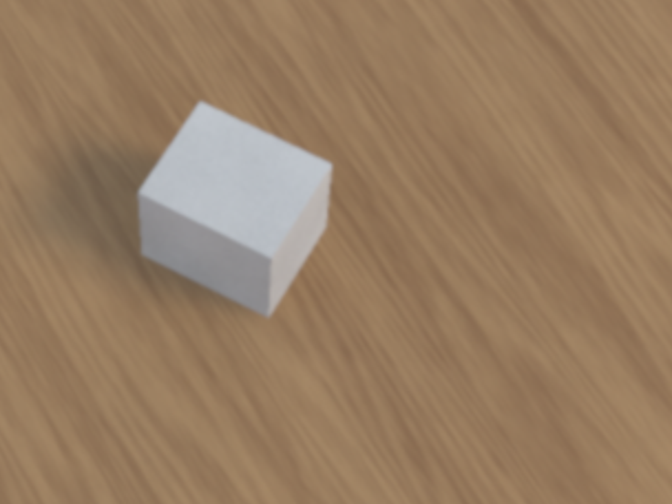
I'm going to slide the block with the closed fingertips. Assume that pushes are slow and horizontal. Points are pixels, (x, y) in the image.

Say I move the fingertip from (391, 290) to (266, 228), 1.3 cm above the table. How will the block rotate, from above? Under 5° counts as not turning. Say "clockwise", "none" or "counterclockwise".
none
